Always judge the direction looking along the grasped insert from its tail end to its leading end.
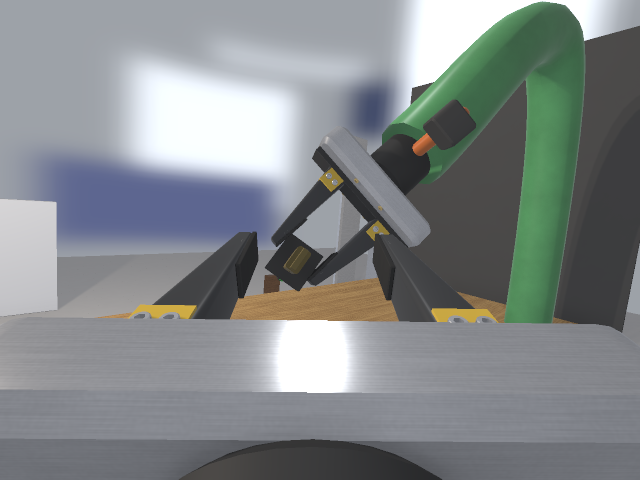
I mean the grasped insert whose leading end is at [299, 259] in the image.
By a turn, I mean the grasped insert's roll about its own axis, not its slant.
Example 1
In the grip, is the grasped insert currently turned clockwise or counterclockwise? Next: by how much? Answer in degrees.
Clockwise, 12 degrees
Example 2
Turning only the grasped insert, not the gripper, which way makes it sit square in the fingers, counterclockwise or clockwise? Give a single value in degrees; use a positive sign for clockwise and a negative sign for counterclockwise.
-12
